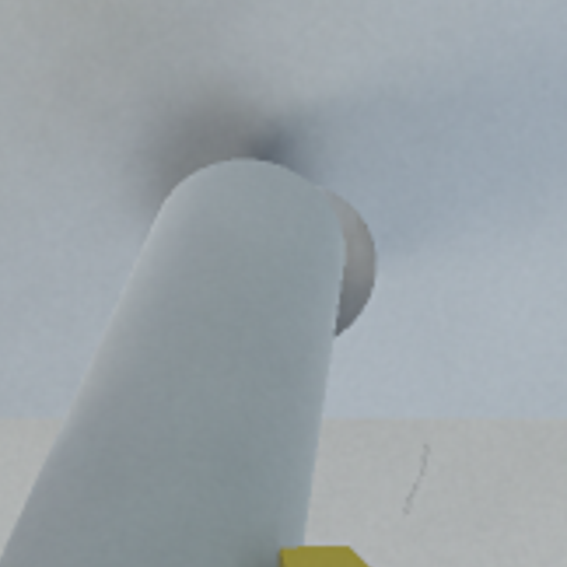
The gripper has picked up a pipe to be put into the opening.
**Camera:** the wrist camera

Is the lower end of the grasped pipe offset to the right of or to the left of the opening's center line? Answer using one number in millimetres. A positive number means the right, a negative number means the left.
-2.9
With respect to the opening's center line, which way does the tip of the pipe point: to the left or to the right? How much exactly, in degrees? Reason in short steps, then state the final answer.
Tip at (247, 252)
50 mm back along its center line: (165, 527)
If it were straight, that would be at (321, 519)
The difference has a component of 151.4 px to the left
At about 16.53 px/mm, that's 151.4 / 16.53 = 9.2 mm
Its rear end leans asin(9.2 / 50) = 11° that way, so its tip points to the right
So: right, 11°
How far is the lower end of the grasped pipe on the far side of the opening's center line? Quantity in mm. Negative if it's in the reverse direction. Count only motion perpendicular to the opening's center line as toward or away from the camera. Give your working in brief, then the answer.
Tip at (247, 252), opening at (285, 268)
Gap along the axis ≈ 11.8 mm
Pushed straight in, it lands at (235, 211)
Its miss has a component of 69.0 px nearer to the camera
Scale that way ≈ 10.21 px/mm
Offset = 69.0 / 10.21 = 6.8 mm
So: -6.8
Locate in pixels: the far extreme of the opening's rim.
(310, 349)
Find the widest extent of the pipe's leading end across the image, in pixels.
195 px
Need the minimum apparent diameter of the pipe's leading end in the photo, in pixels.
181 px
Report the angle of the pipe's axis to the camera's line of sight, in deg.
20°
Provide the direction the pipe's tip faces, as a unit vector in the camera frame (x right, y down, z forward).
[0.18, -0.30, 0.94]
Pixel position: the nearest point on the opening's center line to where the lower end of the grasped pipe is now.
(300, 312)
